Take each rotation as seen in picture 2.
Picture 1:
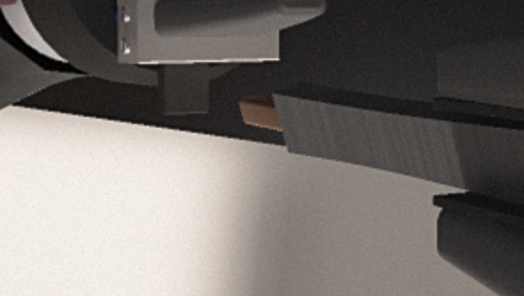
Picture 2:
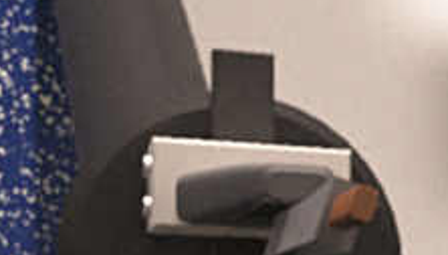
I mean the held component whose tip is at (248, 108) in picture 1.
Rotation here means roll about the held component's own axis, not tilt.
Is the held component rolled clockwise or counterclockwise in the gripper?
clockwise

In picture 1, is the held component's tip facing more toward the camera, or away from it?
away

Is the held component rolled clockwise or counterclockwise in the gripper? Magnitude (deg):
clockwise, 18 degrees
